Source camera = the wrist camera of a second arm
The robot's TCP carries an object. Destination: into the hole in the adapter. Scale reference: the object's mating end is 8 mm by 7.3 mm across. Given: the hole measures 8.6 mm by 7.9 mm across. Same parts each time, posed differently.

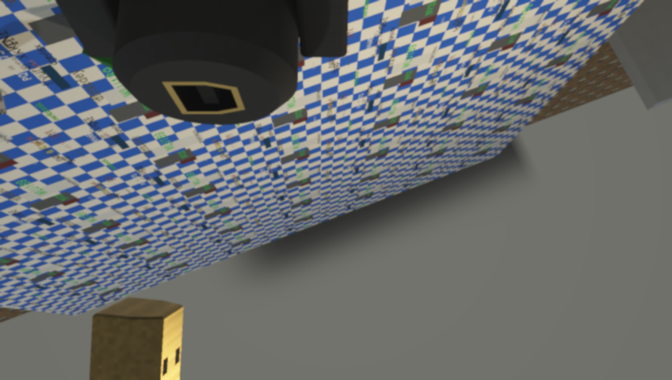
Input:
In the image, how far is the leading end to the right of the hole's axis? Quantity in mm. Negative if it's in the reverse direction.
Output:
-5.7
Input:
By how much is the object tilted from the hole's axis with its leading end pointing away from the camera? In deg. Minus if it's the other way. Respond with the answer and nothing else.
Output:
-19
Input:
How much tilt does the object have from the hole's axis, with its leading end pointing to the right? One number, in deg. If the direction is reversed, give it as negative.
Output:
-1
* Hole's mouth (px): (207, 98)
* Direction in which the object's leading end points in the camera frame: [0.07, -1.00, -0.04]

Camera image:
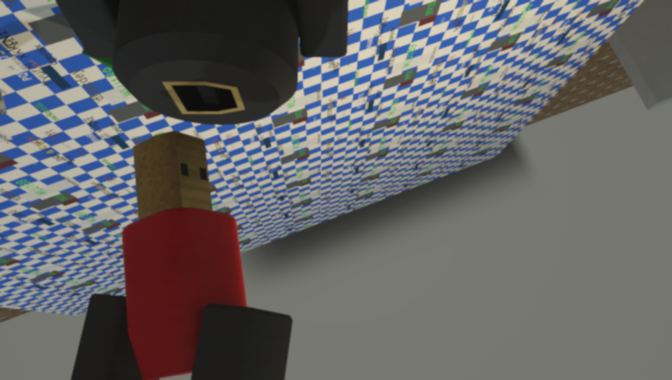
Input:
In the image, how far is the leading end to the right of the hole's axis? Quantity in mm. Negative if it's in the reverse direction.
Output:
-4.3
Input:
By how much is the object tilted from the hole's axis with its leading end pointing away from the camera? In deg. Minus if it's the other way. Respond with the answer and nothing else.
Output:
+3
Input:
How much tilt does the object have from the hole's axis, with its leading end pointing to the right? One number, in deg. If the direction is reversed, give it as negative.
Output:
-9
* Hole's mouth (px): (207, 98)
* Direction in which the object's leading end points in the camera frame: [-0.17, -0.94, 0.28]

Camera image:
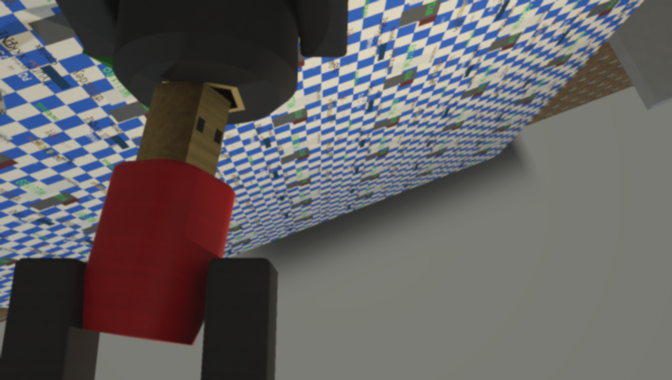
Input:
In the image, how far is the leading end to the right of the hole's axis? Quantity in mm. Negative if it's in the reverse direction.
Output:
-1.4
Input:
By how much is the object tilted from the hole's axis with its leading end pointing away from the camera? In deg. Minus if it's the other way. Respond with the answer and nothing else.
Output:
0
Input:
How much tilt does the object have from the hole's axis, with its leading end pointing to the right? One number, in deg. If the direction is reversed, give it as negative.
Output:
+8
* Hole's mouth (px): (207, 98)
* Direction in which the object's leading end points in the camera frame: [0.14, -0.94, 0.31]

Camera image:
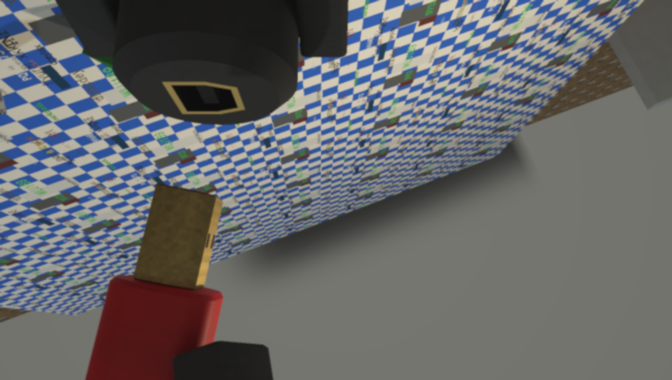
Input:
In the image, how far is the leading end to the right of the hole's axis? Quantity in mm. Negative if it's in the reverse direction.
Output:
-1.0
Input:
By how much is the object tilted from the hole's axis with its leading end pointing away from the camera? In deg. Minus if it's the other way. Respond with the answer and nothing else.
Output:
-11
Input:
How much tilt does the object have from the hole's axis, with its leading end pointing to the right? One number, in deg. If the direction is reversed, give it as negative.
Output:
+9
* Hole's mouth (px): (207, 98)
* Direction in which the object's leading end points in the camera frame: [0.19, -0.97, 0.13]
